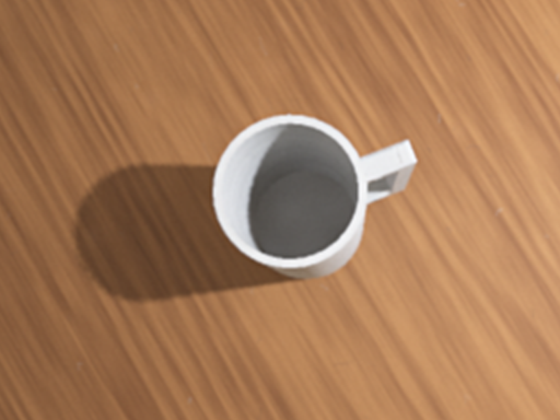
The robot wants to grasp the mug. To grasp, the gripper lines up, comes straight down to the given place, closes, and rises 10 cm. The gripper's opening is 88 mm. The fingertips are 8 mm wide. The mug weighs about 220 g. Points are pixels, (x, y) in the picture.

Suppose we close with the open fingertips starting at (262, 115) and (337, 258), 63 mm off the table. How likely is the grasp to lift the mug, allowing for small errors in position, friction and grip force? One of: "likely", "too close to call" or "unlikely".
too close to call
